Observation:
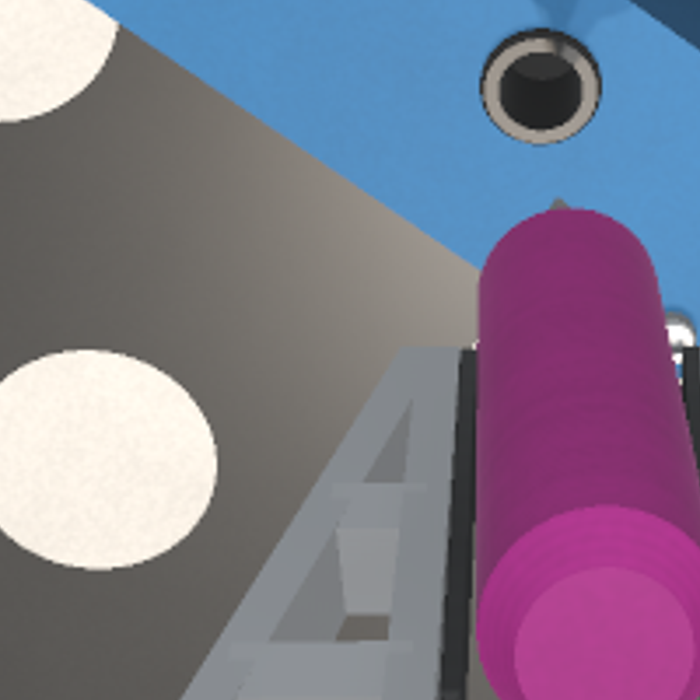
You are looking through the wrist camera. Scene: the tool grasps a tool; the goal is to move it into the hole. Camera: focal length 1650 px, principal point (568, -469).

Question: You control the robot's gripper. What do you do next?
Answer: Tilt the tool's back end 2.9° left and 6.8° away from the camera, pivoting on its tip. Shift the tool 1.7 mm left and 4.0 mm toward the camera. Then slide it straight in.
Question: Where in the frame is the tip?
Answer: (558, 202)
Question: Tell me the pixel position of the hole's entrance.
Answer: (540, 91)
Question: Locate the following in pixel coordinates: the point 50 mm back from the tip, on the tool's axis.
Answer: (603, 644)
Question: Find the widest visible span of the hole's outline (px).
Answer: 85 px
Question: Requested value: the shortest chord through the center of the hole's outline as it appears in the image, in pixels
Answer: 78 px
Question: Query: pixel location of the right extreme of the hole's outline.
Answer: (583, 92)
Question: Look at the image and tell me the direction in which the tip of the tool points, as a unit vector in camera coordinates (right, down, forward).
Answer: [-0.05, -0.06, 1.00]
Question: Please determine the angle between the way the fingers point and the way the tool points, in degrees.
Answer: 22.0°
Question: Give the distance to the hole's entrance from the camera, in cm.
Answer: 15.6 cm
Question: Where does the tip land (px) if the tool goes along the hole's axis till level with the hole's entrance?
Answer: (558, 132)
